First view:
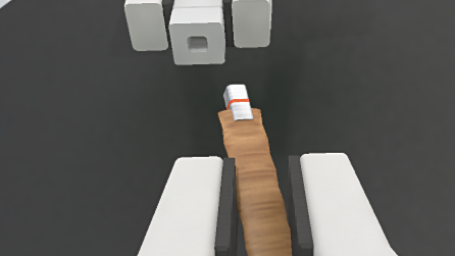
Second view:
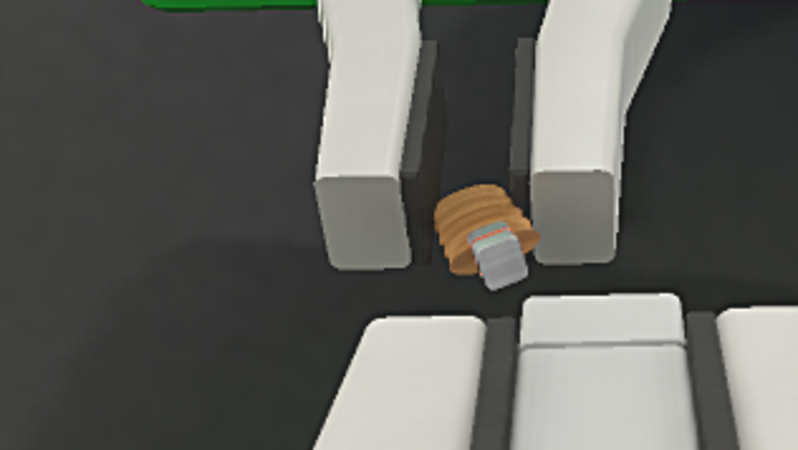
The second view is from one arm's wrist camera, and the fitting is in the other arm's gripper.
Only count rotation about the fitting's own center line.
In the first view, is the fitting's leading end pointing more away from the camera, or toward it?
Away
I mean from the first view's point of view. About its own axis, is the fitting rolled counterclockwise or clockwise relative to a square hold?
Clockwise
